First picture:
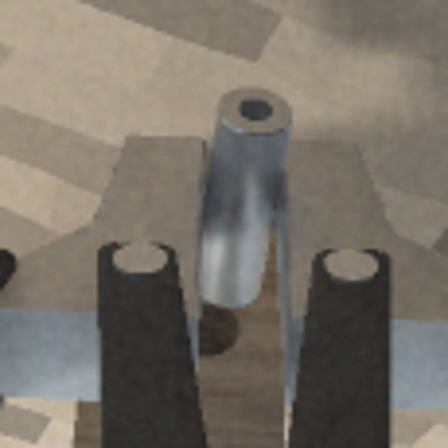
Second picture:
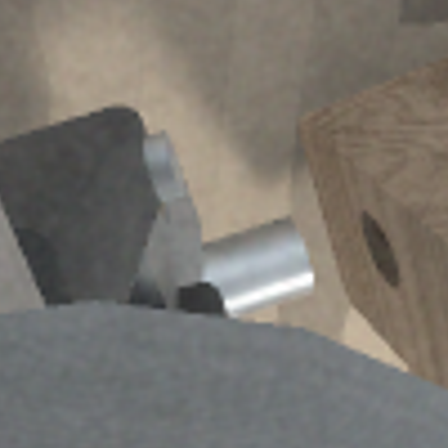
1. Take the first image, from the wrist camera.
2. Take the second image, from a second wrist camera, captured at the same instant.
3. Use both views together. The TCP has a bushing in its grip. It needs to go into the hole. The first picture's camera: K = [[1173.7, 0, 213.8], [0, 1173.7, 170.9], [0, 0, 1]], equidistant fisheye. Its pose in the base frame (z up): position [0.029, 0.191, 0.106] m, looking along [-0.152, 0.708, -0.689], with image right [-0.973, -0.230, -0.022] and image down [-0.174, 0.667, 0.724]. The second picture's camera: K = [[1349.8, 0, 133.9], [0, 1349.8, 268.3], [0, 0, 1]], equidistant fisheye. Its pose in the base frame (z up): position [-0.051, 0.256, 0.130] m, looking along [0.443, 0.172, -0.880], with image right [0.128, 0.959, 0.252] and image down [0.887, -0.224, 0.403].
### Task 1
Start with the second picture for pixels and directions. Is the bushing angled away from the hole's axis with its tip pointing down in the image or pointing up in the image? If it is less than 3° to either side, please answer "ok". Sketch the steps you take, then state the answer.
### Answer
Tip at [300, 254]
10 mm back along its center line: [197, 288]
If it were straight, that would be at [200, 296]
The difference has a component of 9.3 px up in the image
At about 10.98 px/mm, that's 9.3 / 10.98 = 0.8 mm
Its tail end leans asin(0.8 / 10) = 5° that way, so its tip points down in the image
Answer: down
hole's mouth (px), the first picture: [206, 328]
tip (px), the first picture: [227, 282]
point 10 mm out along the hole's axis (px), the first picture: [209, 275]
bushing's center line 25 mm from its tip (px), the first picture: [255, 110]
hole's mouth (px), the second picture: [380, 250]
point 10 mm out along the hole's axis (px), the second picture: [283, 292]
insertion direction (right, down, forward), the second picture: [0.92, -0.39, 0.09]
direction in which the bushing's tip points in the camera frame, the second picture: [0.95, -0.31, 0.05]
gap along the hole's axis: 7.1 mm
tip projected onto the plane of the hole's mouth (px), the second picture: [369, 224]
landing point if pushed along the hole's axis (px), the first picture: [224, 319]
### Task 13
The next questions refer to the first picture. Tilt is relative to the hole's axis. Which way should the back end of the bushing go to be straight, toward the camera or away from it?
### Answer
Toward the camera, by 4°.
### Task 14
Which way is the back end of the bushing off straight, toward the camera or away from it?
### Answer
Away from the camera, by 4°.
